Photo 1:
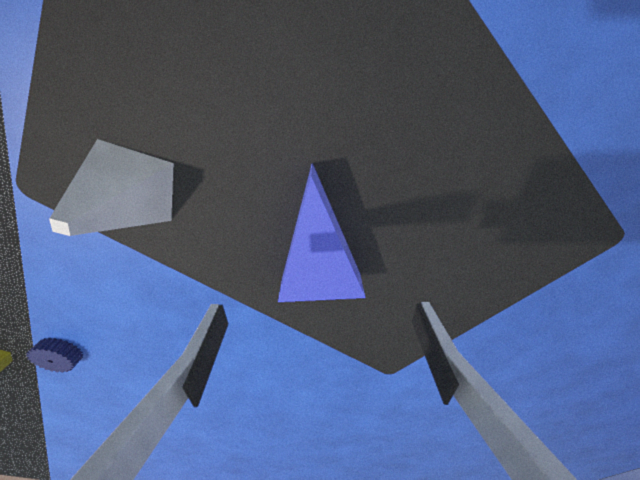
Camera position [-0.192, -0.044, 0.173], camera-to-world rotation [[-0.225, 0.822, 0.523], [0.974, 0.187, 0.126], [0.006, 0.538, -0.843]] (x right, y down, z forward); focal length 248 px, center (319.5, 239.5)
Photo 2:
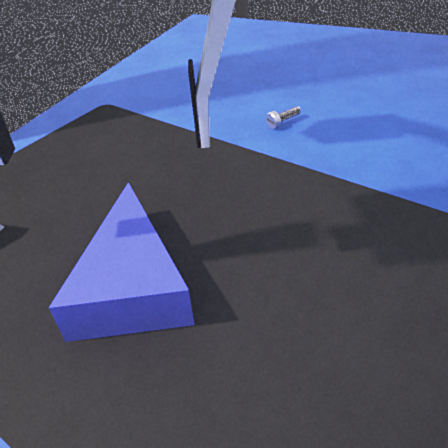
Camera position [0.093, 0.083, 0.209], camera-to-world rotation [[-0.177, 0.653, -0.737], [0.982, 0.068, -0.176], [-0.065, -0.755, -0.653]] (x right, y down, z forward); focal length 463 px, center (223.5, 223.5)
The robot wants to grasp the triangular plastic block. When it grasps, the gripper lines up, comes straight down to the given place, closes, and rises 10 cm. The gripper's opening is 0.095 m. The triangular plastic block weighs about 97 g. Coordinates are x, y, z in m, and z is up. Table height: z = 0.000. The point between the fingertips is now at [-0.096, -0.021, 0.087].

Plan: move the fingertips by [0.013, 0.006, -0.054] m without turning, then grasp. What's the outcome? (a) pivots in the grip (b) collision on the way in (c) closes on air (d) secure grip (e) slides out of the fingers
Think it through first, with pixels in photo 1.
Open fingertips: [257, 268] and [388, 266]
Their height above the table: 0.033 m
Way in: clear.
Between the pads: nothing. They close 0.004 m short of it.
Answer: c

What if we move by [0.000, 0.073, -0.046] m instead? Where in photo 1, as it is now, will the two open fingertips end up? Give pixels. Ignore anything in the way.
[353, 277] and [489, 276]

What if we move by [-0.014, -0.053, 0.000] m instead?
[106, 275] and [318, 273]

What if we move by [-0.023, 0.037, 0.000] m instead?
[306, 293] and [505, 291]

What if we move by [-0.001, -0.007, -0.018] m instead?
[222, 286] and [391, 284]
